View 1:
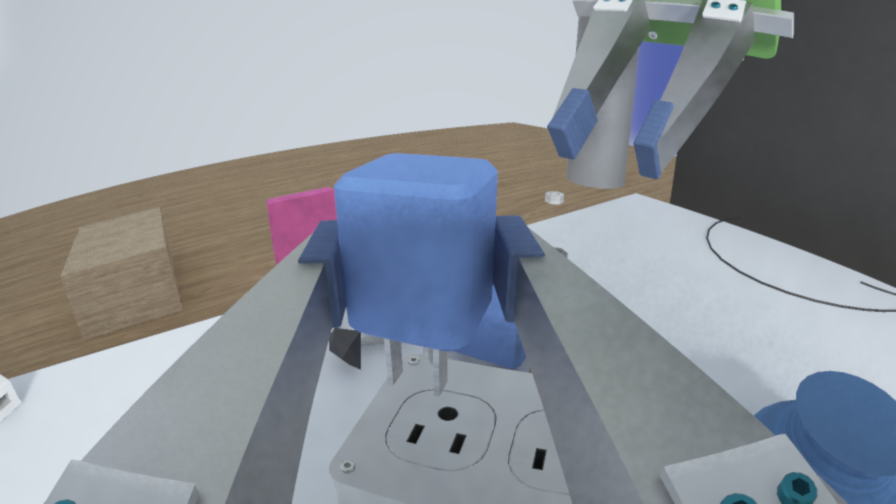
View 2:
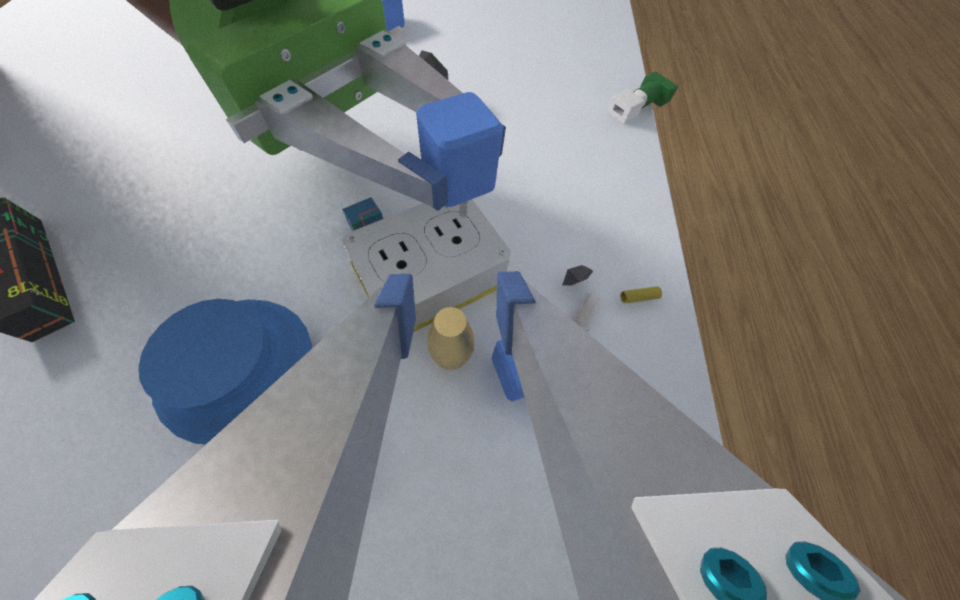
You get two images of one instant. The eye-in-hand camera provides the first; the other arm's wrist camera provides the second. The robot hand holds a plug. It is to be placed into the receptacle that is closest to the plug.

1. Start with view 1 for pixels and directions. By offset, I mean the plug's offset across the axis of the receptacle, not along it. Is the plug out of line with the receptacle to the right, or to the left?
left
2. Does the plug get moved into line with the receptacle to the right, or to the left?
right
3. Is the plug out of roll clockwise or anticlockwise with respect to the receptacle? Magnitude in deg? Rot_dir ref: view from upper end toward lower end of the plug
clockwise, 2°
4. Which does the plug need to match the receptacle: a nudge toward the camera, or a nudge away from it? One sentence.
It needs a nudge toward the camera.
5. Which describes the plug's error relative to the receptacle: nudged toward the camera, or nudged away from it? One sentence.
It's nudged away from the camera.
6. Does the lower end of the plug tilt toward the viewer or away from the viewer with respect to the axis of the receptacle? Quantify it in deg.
0°
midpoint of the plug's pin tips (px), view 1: (424, 372)
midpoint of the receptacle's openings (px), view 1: (442, 426)
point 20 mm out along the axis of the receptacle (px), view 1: (441, 375)
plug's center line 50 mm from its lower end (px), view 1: (420, 192)
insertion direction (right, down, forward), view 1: [0.00, 0.91, 0.40]
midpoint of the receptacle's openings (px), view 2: (452, 233)
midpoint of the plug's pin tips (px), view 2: (458, 207)
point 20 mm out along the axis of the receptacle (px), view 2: (451, 210)
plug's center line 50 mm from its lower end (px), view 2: (459, 127)
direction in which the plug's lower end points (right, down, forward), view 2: [-0.05, 0.45, 0.89]
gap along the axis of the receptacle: 20 mm
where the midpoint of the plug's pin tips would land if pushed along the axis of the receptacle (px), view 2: (458, 229)
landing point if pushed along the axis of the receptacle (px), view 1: (426, 424)
